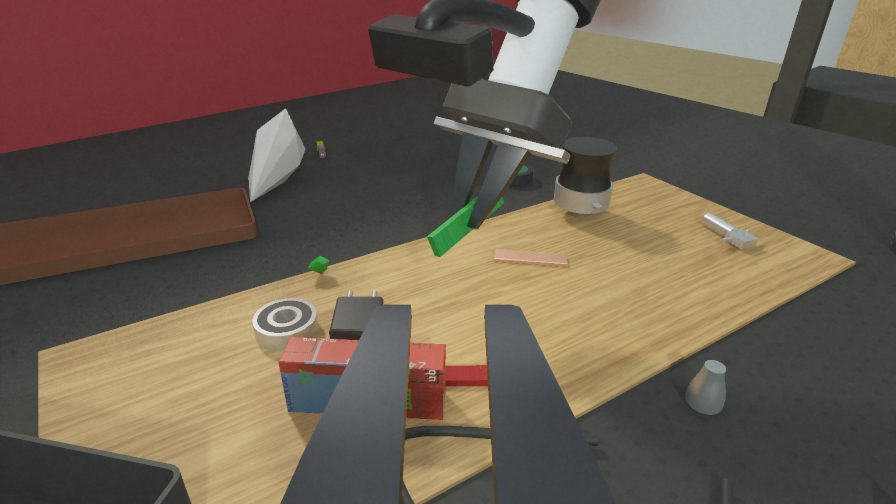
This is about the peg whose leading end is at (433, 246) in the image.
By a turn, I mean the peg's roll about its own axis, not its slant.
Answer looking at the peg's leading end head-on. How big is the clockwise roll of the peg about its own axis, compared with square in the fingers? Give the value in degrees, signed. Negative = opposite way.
-18
